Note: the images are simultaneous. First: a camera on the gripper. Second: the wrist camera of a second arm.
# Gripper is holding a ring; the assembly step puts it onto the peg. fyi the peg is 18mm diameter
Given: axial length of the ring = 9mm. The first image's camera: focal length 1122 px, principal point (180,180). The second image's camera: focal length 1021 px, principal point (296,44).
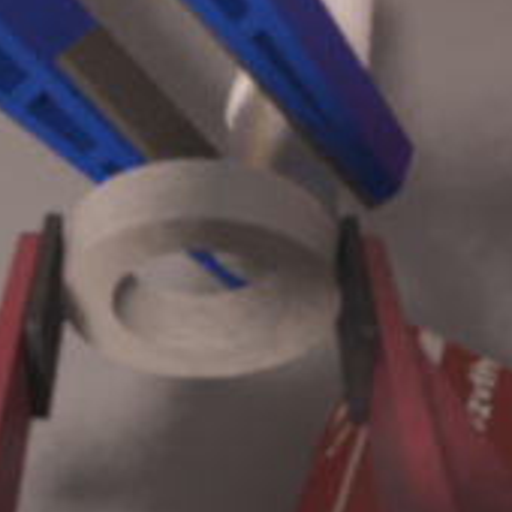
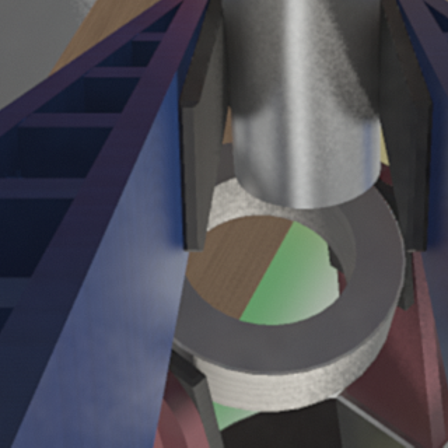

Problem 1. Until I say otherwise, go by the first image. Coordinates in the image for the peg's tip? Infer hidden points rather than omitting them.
(273,231)

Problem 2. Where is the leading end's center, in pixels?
(200,246)

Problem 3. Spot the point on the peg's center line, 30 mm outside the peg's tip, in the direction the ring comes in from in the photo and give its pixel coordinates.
(243,385)

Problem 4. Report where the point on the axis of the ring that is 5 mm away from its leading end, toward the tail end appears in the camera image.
(200,278)

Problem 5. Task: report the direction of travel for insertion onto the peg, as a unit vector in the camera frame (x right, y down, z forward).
[0.17, -0.51, 0.84]

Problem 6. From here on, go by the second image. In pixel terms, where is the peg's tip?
(307,166)

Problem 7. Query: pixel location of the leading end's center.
(268,244)

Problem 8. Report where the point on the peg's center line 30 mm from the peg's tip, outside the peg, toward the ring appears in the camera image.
(314,352)

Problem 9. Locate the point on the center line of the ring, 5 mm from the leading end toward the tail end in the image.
(265,267)

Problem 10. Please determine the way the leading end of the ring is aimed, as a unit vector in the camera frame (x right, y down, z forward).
[0.09, -0.70, -0.70]

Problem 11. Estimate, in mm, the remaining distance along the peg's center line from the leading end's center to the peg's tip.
6.6 mm

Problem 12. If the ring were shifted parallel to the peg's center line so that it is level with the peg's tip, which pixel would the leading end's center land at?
(265,199)

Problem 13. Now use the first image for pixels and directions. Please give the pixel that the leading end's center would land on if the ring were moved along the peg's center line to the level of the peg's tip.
(208,217)

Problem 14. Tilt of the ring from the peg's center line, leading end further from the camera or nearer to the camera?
nearer

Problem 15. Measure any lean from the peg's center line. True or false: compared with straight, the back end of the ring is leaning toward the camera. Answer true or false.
false

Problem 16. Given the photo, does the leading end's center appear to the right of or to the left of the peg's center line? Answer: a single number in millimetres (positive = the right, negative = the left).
-8.5

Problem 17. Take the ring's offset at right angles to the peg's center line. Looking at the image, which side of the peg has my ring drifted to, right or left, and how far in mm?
Left, 8.5 mm

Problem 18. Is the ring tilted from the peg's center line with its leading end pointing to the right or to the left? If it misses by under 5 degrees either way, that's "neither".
left

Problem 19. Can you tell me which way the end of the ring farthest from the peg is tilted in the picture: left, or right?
Right

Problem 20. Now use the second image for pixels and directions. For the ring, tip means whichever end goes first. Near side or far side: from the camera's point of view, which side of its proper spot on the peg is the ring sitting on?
Near side

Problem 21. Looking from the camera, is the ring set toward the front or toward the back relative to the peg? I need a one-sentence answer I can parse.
It is set toward the front.
